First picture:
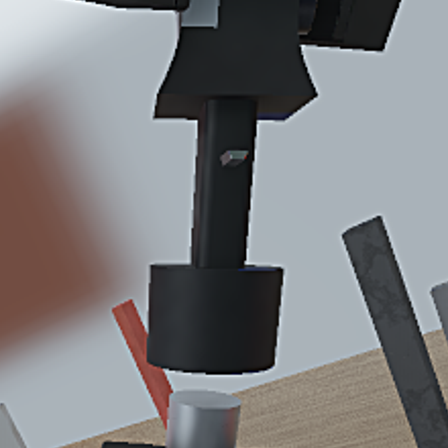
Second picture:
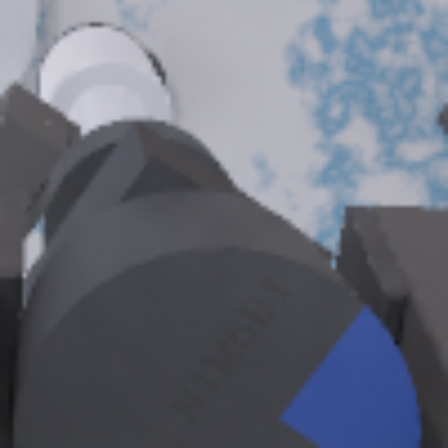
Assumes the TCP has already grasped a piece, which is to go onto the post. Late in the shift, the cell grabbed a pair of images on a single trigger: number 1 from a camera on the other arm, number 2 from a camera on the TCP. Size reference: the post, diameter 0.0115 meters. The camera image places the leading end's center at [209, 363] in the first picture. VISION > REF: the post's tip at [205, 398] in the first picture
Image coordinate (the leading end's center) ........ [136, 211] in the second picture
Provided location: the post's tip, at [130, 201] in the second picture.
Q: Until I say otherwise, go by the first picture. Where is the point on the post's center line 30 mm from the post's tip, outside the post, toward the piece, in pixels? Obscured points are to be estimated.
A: [227, 196]
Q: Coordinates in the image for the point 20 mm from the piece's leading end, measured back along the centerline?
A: [218, 228]
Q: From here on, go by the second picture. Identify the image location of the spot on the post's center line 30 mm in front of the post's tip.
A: [151, 275]
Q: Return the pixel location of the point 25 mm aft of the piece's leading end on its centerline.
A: [153, 262]
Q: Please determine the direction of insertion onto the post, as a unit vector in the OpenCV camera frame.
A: [0.04, -0.29, 0.95]
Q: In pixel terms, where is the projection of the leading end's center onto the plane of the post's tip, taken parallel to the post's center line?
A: [132, 199]
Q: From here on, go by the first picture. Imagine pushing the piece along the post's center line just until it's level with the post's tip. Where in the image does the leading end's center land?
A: [205, 398]
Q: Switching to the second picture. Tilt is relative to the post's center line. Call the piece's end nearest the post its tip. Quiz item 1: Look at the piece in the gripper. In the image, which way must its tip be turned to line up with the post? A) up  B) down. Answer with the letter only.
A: A
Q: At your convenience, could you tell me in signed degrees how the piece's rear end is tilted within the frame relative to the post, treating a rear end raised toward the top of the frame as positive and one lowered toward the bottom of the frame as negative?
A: +3°
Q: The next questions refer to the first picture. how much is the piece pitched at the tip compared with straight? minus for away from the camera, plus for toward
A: +2°
